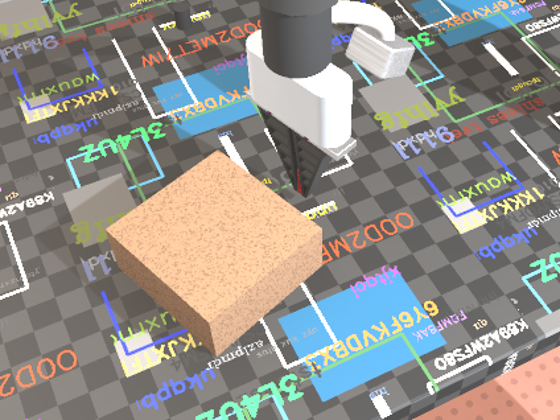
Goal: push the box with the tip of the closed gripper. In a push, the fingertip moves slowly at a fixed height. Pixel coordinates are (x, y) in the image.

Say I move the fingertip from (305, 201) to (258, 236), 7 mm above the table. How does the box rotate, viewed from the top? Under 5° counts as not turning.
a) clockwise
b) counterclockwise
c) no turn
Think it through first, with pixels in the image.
In the image, it goes mostly left.
The center of mass is at (217, 248). Projected to the push's height, it's at (219, 260).
The push's line passes through the center of mass.
Pushing left, through the center of mass, slides it with almost no turn.
Answer: c
